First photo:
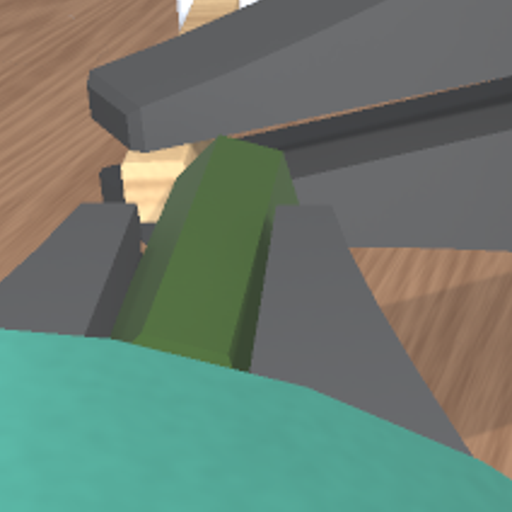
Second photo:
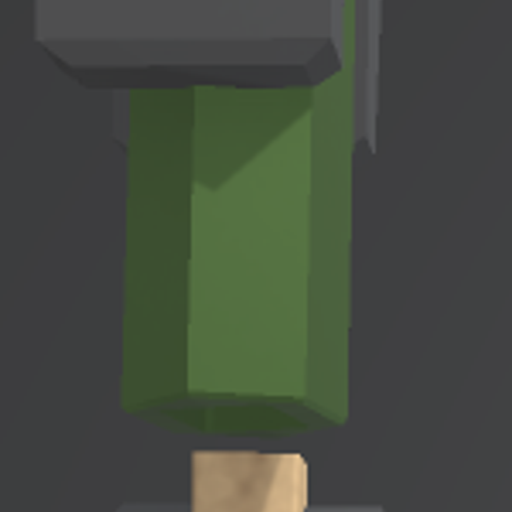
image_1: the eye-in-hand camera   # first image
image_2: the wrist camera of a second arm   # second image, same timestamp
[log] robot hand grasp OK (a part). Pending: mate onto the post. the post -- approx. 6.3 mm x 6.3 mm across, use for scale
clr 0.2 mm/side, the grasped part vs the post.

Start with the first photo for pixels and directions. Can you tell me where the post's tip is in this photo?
(155, 191)
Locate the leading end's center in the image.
(239, 193)
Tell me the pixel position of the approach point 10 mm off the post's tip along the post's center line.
(141, 231)
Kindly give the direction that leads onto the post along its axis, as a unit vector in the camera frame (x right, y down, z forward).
[0.02, -0.48, 0.88]
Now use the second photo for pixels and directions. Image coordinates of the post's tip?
(251, 460)
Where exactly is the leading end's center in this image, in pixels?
(235, 419)
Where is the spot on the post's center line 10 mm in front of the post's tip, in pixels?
(255, 297)
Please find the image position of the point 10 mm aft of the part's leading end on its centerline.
(239, 245)
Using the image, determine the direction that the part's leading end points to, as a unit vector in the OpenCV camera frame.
[-0.02, 1.00, -0.08]
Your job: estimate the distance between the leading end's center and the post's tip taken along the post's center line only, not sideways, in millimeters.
1.2
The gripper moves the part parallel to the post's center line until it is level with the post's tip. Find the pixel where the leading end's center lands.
(234, 439)
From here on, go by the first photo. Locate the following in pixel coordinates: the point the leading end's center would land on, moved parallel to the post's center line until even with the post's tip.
(240, 188)
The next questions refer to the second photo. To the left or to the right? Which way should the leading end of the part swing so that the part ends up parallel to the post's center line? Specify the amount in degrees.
0°
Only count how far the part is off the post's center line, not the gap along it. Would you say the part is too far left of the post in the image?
Yes
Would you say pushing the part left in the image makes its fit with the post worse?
Yes
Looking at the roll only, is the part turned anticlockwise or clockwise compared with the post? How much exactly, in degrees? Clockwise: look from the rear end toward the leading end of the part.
17° clockwise
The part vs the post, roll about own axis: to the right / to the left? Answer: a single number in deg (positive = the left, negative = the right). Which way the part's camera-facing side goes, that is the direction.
17
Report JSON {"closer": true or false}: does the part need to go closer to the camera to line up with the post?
{"closer": false}
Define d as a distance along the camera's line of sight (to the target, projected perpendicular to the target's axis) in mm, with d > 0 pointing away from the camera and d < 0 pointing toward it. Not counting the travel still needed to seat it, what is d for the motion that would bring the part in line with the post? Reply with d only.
8.5
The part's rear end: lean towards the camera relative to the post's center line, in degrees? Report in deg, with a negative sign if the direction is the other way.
-2
